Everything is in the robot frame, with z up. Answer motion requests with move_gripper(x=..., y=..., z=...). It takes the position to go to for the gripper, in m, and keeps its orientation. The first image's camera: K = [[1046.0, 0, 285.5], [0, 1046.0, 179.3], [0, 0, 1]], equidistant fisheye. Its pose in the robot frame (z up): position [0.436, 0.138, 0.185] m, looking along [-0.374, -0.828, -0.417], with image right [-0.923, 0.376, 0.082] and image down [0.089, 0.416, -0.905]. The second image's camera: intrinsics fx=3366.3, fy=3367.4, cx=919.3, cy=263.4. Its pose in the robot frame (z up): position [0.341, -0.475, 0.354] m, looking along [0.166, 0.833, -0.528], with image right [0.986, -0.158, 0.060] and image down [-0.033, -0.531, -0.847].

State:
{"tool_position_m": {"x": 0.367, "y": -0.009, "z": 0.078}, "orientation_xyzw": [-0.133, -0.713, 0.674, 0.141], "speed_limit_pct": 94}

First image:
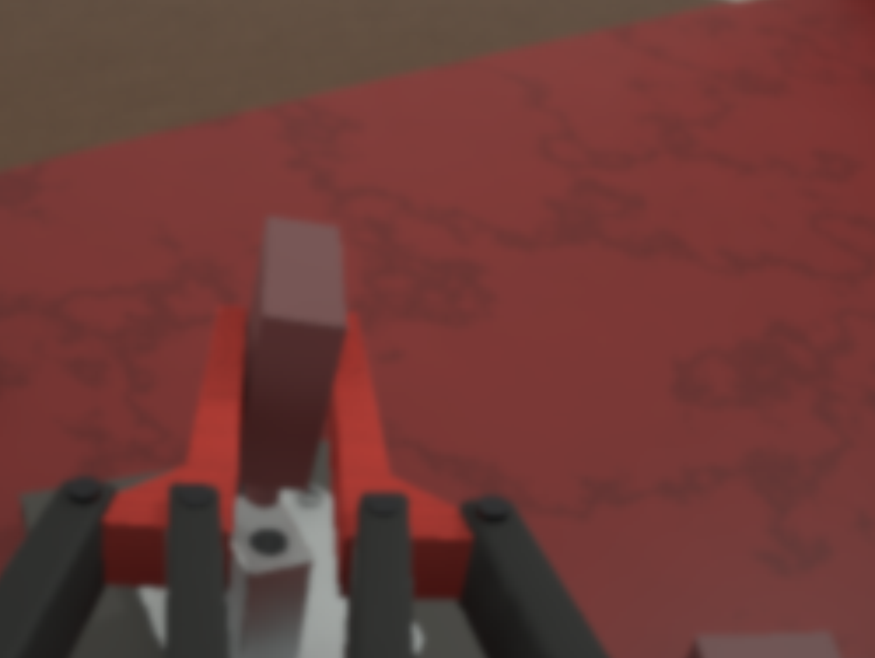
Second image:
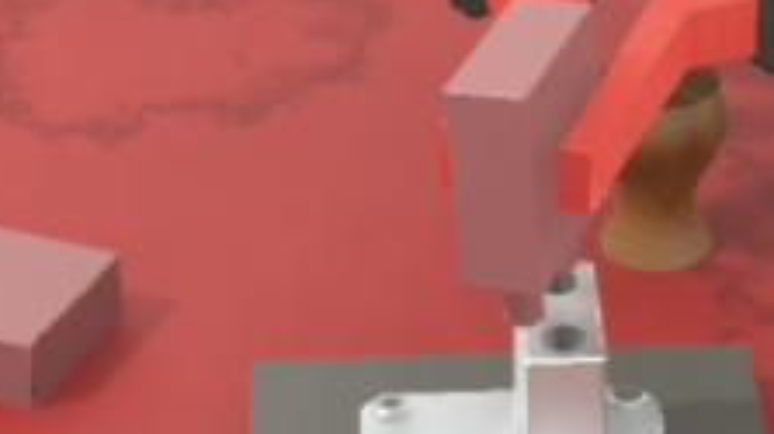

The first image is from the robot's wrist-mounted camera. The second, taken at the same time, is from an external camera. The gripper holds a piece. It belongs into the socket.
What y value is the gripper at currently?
-0.009 m
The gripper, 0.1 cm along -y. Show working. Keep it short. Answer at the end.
Now at {"x": 0.367, "y": -0.009, "z": 0.078}
Move by {"x": 0.000, "y": -0.001, "z": 0.000}
x: 0.367 + 0.000 = 0.367
y: -0.009 - 0.001 = -0.010
z: 0.078 + 0.000 = 0.078
Final answer: move_gripper(x=0.367, y=-0.010, z=0.078)
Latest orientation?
[-0.133, -0.713, 0.674, 0.141]
